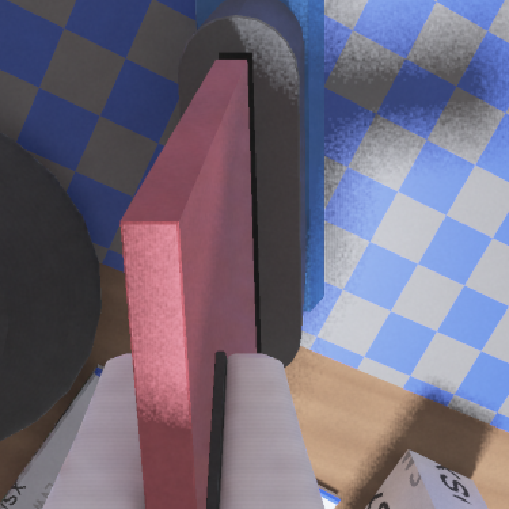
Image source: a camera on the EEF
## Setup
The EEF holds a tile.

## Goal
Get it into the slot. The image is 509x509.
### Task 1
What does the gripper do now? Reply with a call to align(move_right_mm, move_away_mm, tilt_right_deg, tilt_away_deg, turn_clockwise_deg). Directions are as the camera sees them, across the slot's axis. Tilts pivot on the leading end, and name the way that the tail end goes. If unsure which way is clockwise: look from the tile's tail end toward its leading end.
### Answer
align(0.1, -0.1, 0, 0, 0)
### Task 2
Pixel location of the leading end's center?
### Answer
[237, 221]
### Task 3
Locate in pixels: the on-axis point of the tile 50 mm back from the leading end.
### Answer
[204, 355]
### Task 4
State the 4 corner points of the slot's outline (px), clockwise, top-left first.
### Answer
[218, 52], [252, 52], [261, 353], [231, 353]
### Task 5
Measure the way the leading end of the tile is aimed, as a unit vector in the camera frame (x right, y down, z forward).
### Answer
[0.00, -0.41, 0.91]
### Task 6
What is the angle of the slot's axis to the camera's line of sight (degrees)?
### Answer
19°
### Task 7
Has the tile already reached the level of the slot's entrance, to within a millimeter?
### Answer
No
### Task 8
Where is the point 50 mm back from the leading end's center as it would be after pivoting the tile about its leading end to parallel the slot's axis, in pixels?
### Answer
[201, 355]
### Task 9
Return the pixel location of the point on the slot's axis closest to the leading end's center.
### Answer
[238, 221]
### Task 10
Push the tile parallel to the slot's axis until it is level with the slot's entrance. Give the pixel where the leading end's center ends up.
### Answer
[240, 212]
